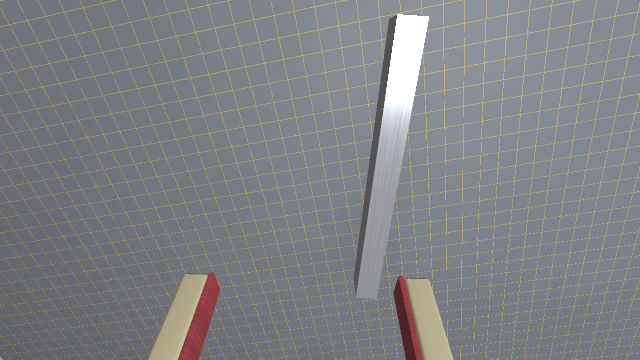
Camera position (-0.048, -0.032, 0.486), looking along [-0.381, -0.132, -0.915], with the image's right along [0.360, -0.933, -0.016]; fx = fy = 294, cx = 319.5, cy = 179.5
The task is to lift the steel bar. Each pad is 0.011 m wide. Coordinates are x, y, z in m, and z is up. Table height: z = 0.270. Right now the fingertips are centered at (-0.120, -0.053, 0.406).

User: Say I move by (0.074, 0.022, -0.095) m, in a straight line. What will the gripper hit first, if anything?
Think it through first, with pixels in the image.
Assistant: Path of the gripper's tip: (306, 282) to (325, 46)
Height above the table: 0.136 m to 0.040 m
Nothing is in the way.
Answer: Nothing
